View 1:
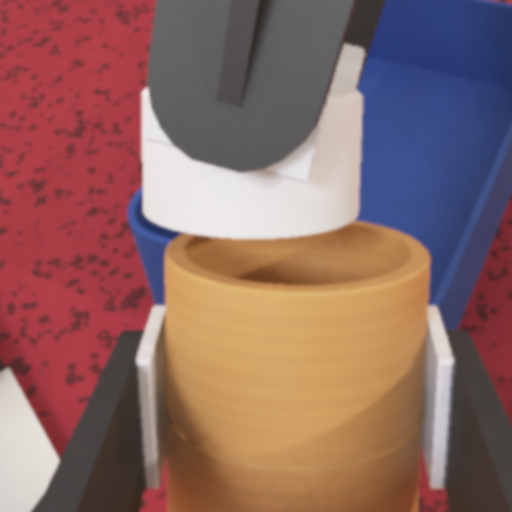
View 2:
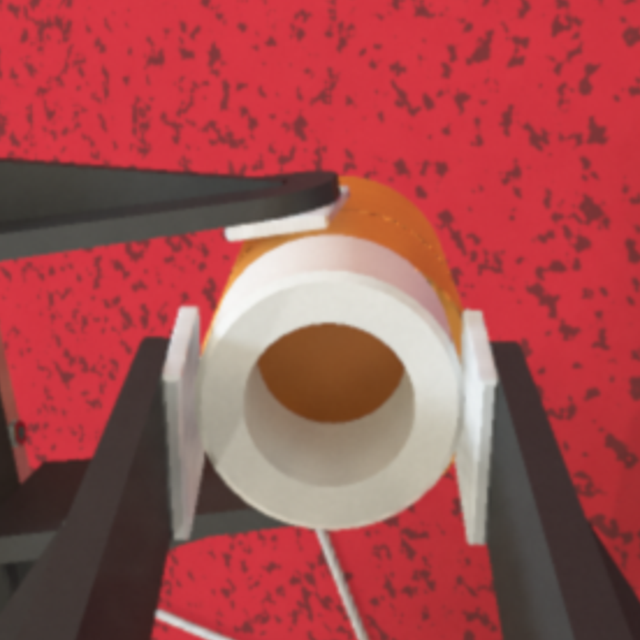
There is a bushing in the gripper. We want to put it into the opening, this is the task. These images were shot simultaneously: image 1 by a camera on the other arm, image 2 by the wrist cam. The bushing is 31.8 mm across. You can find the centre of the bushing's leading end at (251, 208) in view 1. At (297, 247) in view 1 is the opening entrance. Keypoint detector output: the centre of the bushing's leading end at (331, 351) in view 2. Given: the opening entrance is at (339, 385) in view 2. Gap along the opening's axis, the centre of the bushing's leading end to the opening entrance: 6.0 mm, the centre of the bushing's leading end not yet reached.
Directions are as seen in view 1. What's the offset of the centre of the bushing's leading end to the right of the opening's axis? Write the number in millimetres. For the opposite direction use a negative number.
-7
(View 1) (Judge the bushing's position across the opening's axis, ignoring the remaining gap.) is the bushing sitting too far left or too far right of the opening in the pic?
too far left
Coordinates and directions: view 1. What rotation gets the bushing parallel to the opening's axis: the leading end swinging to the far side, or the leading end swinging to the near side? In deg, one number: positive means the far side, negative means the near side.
0
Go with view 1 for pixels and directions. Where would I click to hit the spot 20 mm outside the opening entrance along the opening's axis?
(300, 116)
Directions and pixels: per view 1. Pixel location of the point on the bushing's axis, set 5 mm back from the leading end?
(252, 175)
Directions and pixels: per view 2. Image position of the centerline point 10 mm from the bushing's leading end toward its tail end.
(330, 379)
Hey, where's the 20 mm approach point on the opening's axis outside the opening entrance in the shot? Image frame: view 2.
(338, 446)
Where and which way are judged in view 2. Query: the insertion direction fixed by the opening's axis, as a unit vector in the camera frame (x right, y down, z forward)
[0.03, -0.14, 0.99]
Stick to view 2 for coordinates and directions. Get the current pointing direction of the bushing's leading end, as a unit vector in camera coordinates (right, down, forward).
[0.03, -0.15, 0.99]
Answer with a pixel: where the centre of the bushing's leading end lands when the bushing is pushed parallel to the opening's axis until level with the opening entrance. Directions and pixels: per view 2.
(332, 337)
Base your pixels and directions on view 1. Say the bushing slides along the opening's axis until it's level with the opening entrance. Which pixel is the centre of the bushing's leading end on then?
(251, 246)
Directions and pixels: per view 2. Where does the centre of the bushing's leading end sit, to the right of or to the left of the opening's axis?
Left
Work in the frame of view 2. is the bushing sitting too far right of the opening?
no
